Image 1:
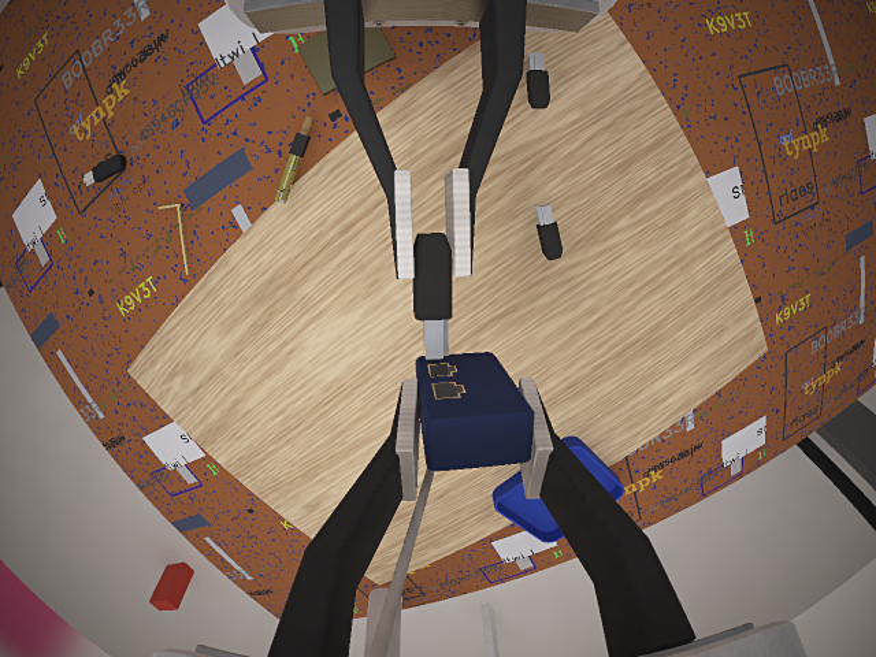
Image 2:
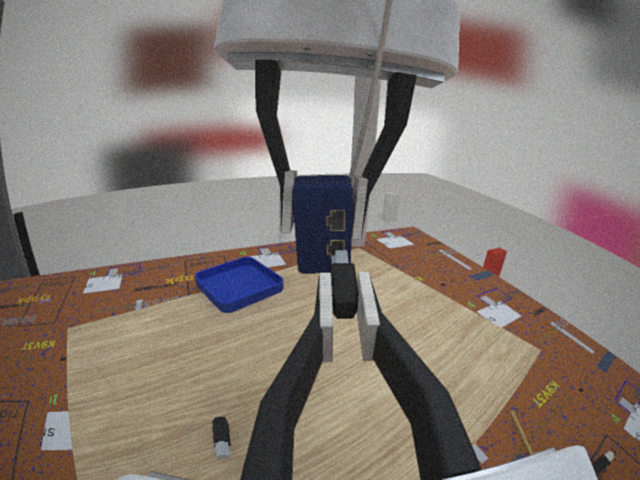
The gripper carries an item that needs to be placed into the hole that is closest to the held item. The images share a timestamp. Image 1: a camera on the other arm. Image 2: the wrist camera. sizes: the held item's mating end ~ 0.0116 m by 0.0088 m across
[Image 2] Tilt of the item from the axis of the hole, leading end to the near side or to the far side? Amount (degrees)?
0°
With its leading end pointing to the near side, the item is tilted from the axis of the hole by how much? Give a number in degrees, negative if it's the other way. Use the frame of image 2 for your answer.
0
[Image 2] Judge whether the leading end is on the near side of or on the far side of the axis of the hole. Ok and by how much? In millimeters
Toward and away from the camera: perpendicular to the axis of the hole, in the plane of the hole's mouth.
3.4 mm to the far side
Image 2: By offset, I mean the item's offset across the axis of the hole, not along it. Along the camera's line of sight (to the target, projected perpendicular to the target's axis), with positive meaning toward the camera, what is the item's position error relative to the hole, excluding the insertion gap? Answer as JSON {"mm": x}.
{"mm": -3.4}
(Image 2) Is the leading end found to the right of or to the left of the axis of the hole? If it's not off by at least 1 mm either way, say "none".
Right
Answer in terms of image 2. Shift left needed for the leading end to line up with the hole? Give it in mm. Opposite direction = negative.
1.6
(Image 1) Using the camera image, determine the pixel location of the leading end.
[433, 354]
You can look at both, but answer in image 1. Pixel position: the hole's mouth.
[439, 369]
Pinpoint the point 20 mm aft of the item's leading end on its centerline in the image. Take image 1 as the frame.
[432, 302]
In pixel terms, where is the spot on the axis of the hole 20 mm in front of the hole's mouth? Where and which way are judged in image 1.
[438, 317]
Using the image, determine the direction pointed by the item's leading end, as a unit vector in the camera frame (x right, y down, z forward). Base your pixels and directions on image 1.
[0.02, 0.96, 0.28]
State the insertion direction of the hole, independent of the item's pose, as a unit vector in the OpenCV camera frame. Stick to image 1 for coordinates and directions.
[0.03, 0.96, 0.28]
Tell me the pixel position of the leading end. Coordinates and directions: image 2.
[341, 258]
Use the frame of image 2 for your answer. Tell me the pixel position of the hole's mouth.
[337, 249]
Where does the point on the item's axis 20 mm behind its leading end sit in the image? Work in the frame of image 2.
[342, 279]
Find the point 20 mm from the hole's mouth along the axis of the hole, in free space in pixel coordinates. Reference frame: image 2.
[339, 269]
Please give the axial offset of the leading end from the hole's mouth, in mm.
5.2
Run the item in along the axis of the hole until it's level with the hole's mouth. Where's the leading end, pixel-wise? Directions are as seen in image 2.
[340, 253]
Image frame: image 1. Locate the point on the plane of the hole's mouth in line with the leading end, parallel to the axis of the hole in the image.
[433, 367]
